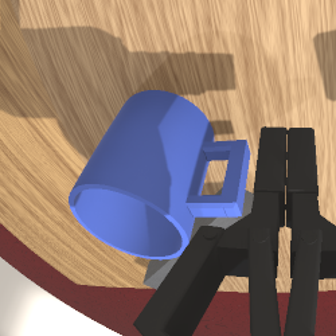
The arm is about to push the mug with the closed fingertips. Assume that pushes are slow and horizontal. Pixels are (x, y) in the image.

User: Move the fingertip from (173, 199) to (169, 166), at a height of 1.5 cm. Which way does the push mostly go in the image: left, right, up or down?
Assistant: up

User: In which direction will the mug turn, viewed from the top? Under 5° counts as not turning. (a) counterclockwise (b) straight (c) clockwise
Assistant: b
